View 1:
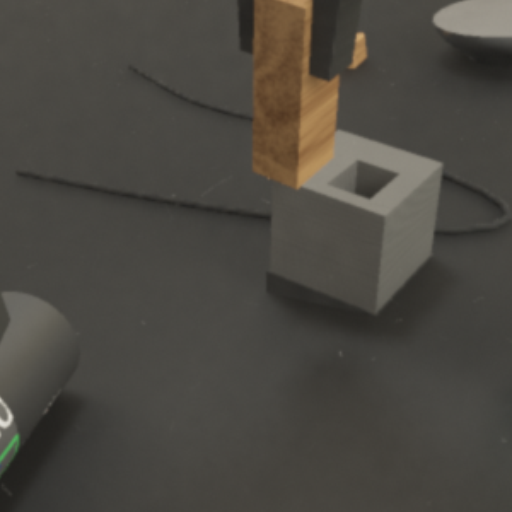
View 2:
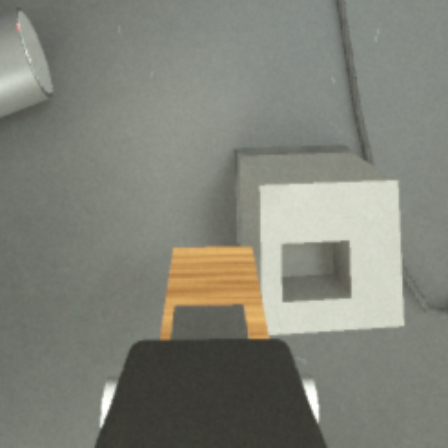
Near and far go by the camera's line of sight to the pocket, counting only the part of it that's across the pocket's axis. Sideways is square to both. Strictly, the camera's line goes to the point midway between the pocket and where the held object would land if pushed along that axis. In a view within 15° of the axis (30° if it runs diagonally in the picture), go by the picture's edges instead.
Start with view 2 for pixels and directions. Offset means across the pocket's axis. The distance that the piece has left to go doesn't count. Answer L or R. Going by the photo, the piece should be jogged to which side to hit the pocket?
R
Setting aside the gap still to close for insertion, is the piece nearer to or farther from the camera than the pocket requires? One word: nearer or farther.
nearer
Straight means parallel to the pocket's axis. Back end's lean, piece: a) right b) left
b
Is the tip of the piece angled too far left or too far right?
Too far right
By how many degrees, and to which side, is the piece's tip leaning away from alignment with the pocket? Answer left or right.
5.9 degrees, right
